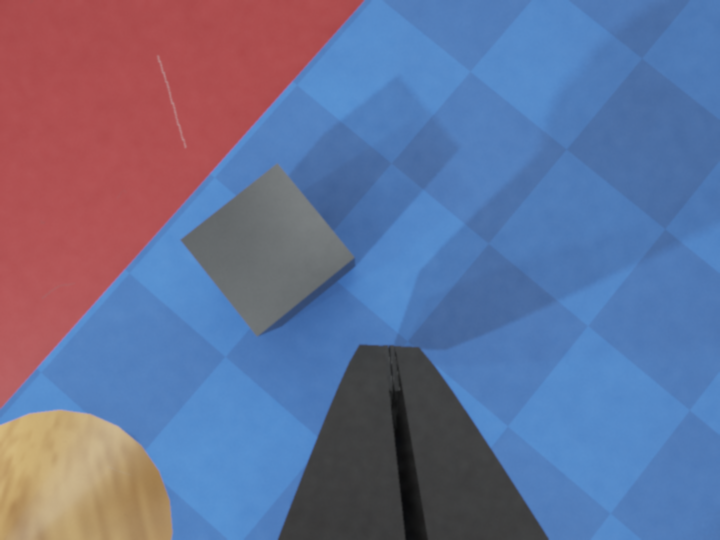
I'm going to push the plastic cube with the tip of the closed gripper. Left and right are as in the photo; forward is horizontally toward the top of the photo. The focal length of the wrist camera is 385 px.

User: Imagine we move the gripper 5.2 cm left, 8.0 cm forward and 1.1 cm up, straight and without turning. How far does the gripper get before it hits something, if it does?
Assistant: About 2.1 cm

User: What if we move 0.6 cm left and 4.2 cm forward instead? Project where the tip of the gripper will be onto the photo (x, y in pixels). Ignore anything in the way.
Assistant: [368, 233]

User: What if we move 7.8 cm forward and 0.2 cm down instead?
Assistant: [385, 122]
